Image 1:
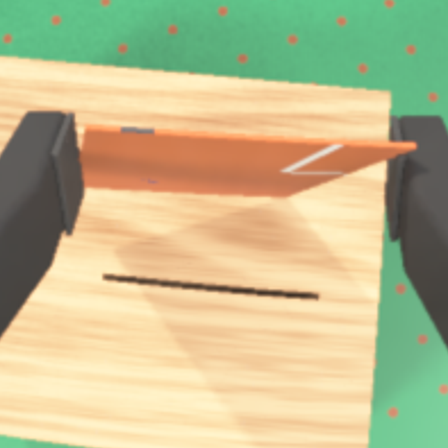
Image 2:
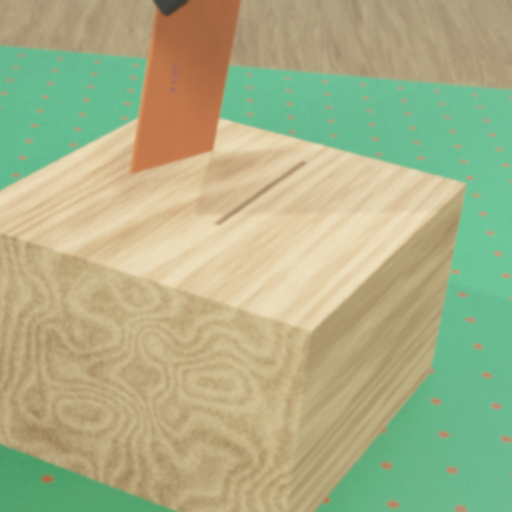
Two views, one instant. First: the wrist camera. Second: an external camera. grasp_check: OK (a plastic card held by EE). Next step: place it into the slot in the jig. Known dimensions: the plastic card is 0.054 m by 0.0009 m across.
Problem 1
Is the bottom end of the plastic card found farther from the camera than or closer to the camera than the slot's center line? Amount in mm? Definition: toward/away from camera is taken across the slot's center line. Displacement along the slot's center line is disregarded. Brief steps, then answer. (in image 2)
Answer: Tip at x=173, y=161, slot at x=263, y=191
Gap along the axis ≈ 5.5 mm
Pushed straight in, it lands at x=172, y=180
Its miss has a component of 2.7 px farther from the camera
Scale that way ≈ 1.42 px/mm
Offset = 2.7 / 1.42 = 1.9 mm
Final answer: 1.9 mm farther
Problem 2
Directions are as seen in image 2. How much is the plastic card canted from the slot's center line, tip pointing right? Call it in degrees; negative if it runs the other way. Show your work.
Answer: Tip at x=173, y=161
30 mm back along its center line: x=193, y=49
If it were straight, that would be at x=180, y=52
The difference has a component of 11.7 px right
At about 3.83 px/mm, that's 11.7 / 3.83 = 3.1 mm
Its rear end leans asin(3.1 / 30) = 6° that way, so its tip points left
Final answer: -6
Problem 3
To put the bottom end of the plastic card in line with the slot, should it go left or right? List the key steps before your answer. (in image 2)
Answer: Tip at x=173, y=161, slot at x=263, y=191
Gap along the axis ≈ 5.5 mm
Pushed straight in, it lands at x=172, y=180
Its miss has a component of 91.2 px left
Scale that way ≈ 3.65 px/mm
Offset = 91.2 / 3.65 = 25.0 mm
Final answer: Right
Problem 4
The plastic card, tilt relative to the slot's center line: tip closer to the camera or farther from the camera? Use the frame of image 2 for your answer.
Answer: Closer
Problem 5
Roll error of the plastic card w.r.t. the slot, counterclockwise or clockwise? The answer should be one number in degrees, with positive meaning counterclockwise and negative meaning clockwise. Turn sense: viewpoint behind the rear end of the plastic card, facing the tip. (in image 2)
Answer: 4
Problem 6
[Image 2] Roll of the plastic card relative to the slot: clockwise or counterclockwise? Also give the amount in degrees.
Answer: 4° counterclockwise
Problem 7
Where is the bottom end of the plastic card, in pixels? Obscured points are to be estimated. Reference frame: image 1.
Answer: x=181, y=191
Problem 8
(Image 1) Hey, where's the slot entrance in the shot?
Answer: x=210, y=287
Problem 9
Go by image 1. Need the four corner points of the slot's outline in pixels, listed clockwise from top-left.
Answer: x=104, y=273, x=317, y=292, x=317, y=300, x=103, y=280
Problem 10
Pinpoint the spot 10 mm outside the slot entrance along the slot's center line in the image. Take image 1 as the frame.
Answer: x=209, y=286
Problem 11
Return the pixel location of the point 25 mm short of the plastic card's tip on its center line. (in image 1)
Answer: x=196, y=180
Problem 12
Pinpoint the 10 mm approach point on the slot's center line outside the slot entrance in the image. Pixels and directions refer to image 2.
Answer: x=266, y=156
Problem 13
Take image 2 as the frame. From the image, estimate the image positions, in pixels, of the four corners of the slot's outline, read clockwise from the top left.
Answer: x=213, y=223, x=301, y=161, x=307, y=163, x=220, y=225
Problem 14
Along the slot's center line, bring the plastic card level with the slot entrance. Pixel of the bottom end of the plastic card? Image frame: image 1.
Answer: x=182, y=194
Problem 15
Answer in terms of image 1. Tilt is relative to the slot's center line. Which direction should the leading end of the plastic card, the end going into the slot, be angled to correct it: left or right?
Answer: right
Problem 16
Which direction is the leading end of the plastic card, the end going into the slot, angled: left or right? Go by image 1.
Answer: left
